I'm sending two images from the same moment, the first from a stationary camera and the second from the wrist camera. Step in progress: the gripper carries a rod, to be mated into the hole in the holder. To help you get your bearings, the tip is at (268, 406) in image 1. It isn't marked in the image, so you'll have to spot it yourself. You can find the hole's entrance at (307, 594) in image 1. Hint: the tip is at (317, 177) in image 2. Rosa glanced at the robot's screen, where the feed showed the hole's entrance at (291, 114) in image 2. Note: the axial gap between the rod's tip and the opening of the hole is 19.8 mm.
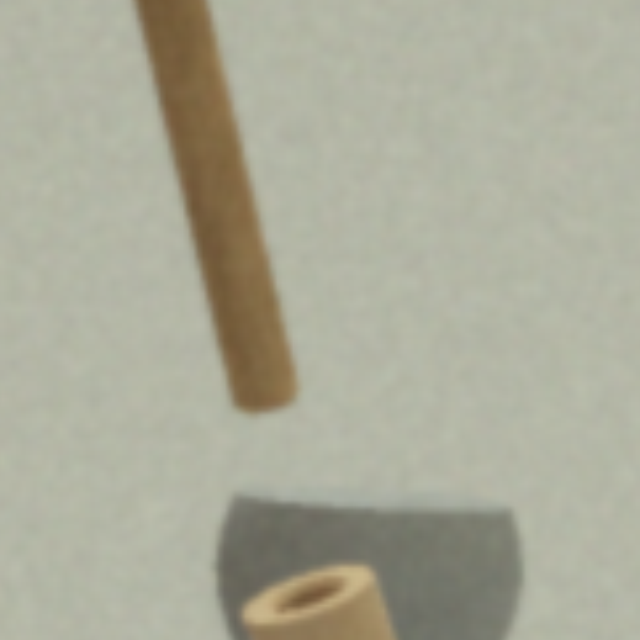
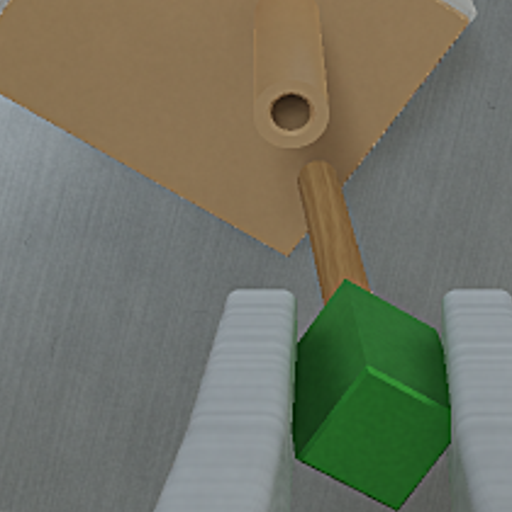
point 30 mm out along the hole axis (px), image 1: (208, 306)
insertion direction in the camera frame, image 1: [0.29, 0.89, 0.34]
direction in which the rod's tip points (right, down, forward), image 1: [0.20, 0.93, 0.31]
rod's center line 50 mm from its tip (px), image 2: (356, 337)
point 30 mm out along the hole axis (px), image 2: (294, 198)
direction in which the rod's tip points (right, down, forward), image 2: [-0.10, -0.30, 0.95]
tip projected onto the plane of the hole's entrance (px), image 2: (313, 123)
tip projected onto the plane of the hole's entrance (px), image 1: (334, 596)
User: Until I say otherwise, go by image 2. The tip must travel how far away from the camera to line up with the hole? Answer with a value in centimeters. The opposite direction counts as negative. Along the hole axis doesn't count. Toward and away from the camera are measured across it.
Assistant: -0.2
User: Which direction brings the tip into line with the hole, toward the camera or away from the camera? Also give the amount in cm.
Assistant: toward, 0.2 cm
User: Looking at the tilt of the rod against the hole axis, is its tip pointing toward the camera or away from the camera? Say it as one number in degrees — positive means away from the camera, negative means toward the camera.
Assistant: 4
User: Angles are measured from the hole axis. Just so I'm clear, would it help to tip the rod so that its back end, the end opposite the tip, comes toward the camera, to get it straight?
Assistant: No
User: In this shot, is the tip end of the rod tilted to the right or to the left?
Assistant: It's tilted to the left.
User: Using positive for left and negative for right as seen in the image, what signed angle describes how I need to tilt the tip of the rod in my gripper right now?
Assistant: -4°
